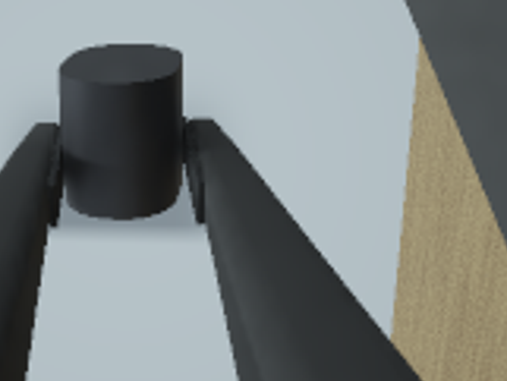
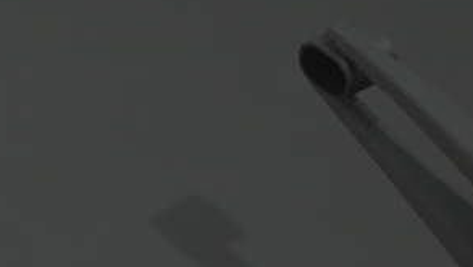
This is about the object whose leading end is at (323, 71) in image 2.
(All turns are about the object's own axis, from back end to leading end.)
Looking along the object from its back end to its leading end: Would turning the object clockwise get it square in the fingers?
No
